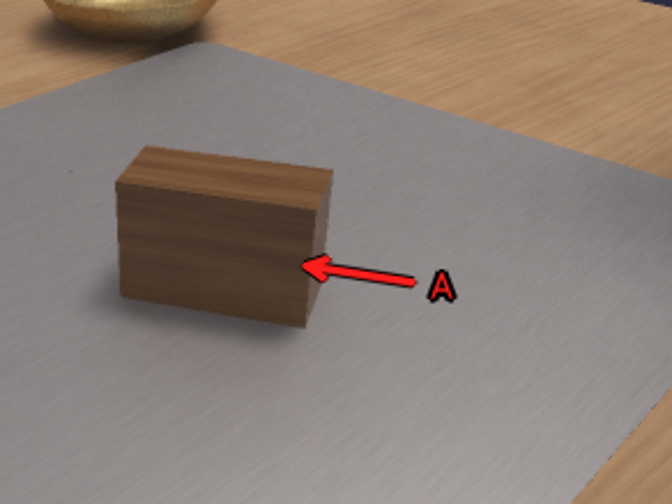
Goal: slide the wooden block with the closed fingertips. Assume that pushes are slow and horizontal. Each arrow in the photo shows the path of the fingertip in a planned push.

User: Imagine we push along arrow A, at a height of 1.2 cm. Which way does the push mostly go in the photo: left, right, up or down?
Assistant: left

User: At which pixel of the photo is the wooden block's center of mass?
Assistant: (223, 235)

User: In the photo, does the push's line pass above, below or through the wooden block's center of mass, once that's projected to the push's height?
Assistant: Through it

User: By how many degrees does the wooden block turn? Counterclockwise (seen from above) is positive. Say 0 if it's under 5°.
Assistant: 0
